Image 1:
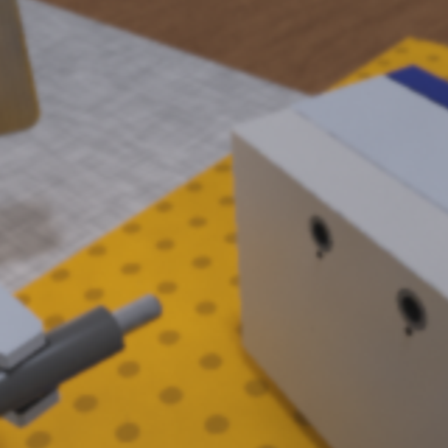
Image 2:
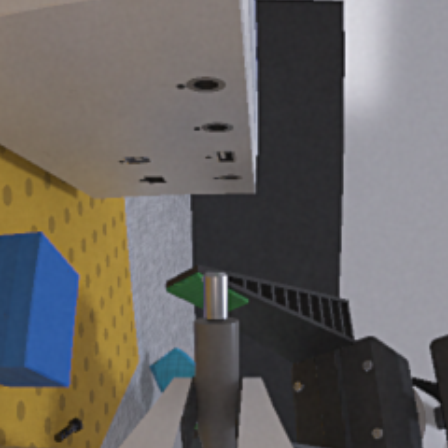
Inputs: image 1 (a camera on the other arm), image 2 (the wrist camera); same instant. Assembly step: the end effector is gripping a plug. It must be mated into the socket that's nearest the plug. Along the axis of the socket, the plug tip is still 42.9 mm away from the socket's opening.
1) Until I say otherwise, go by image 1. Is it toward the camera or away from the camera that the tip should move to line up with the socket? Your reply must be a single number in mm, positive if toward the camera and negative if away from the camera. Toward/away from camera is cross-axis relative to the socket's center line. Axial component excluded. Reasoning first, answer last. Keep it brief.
Image 1: tip at (157, 304), socket at (320, 233)
Image 2: tip at (215, 272), socket at (205, 84)
Let g be the gap along the axis, d the offset away from image 1's camera, and s the offset downward in image 1
s ≈ 1.1 mm
In image 1 it looks 35.6 mm out along the axis: 0.88 g + 0.47 d = 35.6
In image 2 it looks 40.8 mm out along the axis: 0.92 g - 0.27 d + 0.3 s = 40.8
Solving: g = 42.7 mm, d = -4.3 mm
So: -4.3

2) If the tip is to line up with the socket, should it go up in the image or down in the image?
Up

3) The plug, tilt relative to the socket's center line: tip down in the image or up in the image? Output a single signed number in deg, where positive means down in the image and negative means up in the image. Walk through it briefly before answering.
Tip at (157, 304)
30 mm back along its center line: (24, 373)
If it were straight, that would be at (16, 360)
The difference has a component of 14.9 px down in the image
At about 5.32 px/mm, that's 14.9 / 5.32 = 2.8 mm
Its tail end leans asin(2.8 / 30) = 5° that way, so its tip points up in the image
So: -5

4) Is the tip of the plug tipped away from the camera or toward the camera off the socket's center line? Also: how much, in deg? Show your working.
If it were straight, the plug would be seen about 74° from end-on
It's seen about 68° from end-on
Its tail end leans 74 - 68 = 6° toward the camera, so its tip points away from the camera
So: Away, 6 degrees
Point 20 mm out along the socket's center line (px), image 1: (244, 264)
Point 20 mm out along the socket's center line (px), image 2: (204, 167)
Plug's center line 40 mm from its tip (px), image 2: (219, 439)
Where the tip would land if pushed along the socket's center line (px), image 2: (217, 91)
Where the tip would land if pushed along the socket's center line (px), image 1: (331, 234)

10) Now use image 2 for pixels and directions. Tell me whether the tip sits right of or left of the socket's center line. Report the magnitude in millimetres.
Right, 2.6 mm

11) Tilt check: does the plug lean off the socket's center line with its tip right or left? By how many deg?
Left, 1 degree
